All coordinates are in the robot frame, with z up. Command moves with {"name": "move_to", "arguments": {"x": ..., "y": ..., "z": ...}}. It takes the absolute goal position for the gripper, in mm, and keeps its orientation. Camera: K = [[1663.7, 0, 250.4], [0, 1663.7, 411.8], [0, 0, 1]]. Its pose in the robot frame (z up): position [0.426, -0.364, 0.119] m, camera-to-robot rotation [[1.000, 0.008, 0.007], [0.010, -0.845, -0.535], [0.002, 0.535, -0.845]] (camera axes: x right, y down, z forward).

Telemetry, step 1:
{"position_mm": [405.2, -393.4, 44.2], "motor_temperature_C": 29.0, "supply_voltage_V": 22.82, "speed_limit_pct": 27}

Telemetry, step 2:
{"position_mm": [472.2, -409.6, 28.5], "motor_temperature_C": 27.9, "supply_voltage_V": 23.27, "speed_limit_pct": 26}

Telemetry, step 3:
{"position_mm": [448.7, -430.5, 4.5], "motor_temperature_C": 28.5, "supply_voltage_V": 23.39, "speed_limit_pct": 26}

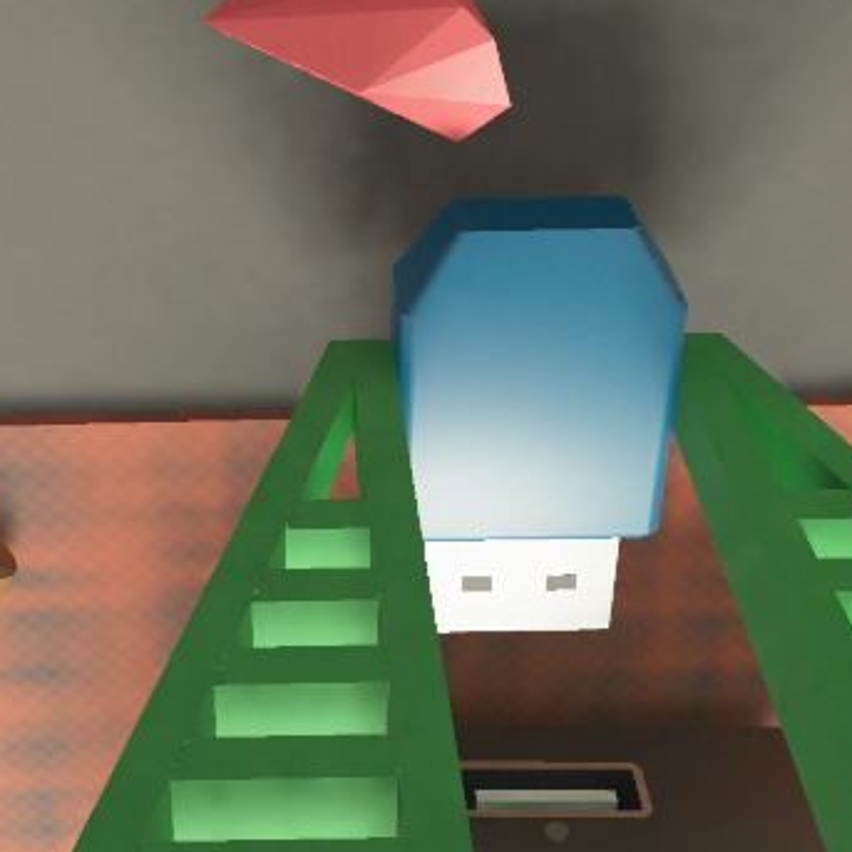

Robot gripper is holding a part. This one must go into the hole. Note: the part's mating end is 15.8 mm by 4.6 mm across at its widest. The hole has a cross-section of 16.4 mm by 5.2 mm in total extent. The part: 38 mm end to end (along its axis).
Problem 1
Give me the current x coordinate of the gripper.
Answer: 448.7
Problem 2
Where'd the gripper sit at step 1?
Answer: [405.2, -393.4, 44.2]
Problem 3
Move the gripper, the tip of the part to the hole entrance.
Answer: {"name": "move_to", "arguments": {"x": 453.4, "y": -449.0, "z": 6.5}}
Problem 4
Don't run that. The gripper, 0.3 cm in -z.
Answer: {"name": "move_to", "arguments": {"x": 448.7, "y": -430.5, "z": 1.5}}
